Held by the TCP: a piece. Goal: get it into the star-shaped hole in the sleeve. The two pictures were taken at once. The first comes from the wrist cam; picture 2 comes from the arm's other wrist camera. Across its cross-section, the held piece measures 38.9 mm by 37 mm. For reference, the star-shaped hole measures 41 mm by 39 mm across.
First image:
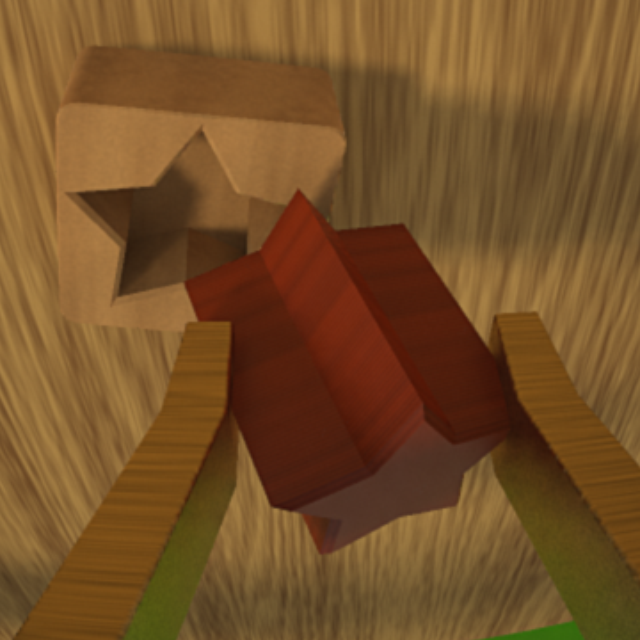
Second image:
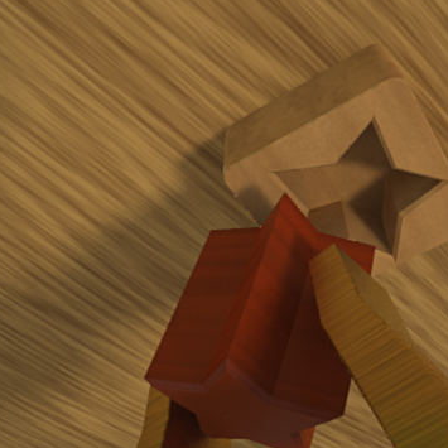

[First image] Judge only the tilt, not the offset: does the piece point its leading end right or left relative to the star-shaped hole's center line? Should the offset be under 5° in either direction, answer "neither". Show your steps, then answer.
Leading end at (294, 273)
30 mm back along its center line: (366, 411)
If it were straight, that would be at (310, 412)
The difference has a component of 57.7 px right
At about 6.83 px/mm, that's 57.7 / 6.83 = 8.4 mm
Its rear end leans asin(8.4 / 30) = 16° that way, so its leading end points left
Answer: left
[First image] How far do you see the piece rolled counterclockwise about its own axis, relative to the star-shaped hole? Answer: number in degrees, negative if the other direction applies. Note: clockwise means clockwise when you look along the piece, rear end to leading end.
10
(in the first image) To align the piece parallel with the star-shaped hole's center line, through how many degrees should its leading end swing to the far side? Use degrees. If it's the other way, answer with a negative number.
5
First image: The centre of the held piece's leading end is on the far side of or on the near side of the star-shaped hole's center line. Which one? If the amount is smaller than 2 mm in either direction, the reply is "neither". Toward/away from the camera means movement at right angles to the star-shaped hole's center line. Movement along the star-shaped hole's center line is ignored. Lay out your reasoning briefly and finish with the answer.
The first image: leading end at (294, 273), star-shaped hole at (190, 236)
The second image: leading end at (293, 253), star-shaped hole at (357, 202)
Let g be the gap along the axis, d the offset away from the first image's camera, and s the offset to the right in the first image
s ≈ 17.7 mm
In the first image it looks 5.5 mm out along the axis: 0.64 g + 0.76 d - 0.08 s = 5.5
In the second image it looks 7.8 mm out along the axis: 0.61 g - 0.73 d + 0.32 s = 7.8
Solving: g = 7.2 mm, d = 3.1 mm
Answer: far side
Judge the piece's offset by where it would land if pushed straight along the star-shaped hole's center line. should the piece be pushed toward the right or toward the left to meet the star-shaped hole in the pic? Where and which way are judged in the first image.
toward the left
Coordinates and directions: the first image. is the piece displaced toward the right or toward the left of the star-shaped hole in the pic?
toward the right
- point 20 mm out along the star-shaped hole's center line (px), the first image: (187, 318)
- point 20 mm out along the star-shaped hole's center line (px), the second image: (371, 258)
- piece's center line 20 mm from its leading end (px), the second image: (273, 320)
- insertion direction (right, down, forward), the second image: [0.06, -0.56, 0.83]
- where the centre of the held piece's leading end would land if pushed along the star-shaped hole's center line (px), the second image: (292, 233)
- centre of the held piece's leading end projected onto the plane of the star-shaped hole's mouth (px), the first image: (291, 246)
